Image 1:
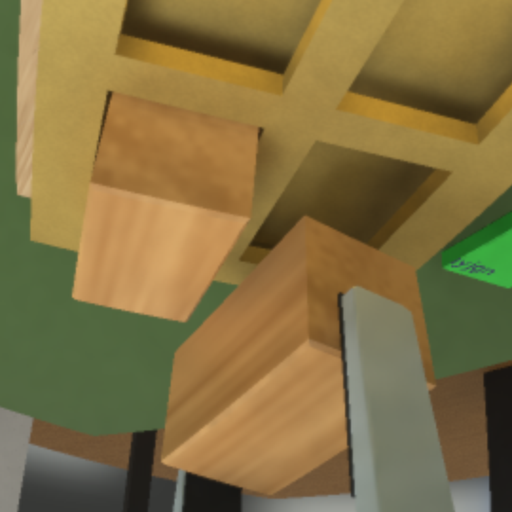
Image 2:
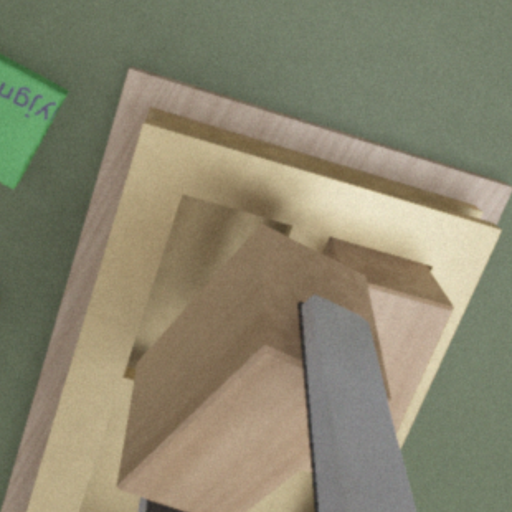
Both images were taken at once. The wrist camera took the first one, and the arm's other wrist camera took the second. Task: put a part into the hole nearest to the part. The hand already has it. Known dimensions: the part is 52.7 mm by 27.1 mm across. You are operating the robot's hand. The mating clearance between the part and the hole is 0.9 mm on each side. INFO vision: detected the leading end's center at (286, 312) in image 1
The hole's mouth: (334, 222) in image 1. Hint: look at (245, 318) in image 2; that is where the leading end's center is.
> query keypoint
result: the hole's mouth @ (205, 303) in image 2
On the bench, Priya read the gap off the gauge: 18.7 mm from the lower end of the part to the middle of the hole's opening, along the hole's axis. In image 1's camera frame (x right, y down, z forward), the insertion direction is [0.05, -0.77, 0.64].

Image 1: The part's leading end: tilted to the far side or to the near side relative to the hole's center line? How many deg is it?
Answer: far side, 18°

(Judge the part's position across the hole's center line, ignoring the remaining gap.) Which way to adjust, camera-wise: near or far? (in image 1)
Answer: Near.

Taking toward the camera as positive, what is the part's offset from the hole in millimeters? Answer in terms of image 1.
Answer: -7.2 mm

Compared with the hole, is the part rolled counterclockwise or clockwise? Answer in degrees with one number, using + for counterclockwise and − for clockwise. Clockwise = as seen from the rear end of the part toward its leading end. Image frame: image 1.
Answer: -15

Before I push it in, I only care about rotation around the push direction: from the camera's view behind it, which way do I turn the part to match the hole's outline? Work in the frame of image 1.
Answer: Counterclockwise

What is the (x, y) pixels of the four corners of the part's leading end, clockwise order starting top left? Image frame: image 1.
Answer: (305, 216), (408, 265), (272, 384), (179, 349)

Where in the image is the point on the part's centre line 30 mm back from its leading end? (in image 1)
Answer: (287, 432)

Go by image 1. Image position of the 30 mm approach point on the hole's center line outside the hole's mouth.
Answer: (332, 352)

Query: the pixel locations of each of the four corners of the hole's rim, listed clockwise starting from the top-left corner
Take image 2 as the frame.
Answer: (182, 193), (293, 225), (226, 403), (122, 377)

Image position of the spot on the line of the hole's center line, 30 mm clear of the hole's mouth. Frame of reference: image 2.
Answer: (203, 380)

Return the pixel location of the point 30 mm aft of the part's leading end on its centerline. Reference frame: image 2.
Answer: (244, 447)

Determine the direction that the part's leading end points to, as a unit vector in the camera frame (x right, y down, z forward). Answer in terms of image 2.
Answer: [0.00, -0.54, 0.84]

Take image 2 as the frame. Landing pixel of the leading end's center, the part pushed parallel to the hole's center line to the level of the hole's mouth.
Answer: (242, 277)

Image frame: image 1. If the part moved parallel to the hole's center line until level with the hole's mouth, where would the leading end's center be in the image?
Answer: (290, 236)
